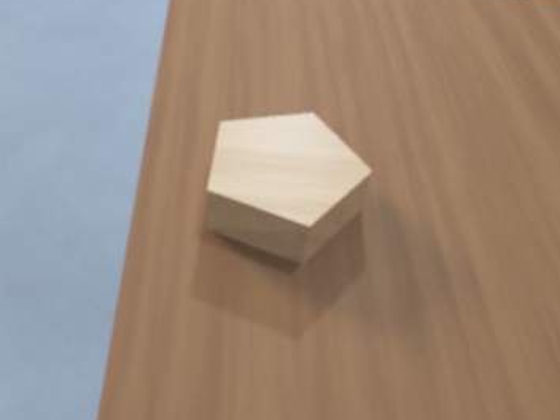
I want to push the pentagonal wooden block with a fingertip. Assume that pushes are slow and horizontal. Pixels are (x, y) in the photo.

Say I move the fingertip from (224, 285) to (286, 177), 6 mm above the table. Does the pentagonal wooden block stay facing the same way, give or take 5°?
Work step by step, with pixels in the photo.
In the photo, it goes mostly up.
The center of mass is at (281, 181). Projected to the push's height, it's at (280, 186).
The push's line passes through the center of mass.
Pushing up, through the center of mass, slides it with almost no turn.
Answer: Yes.
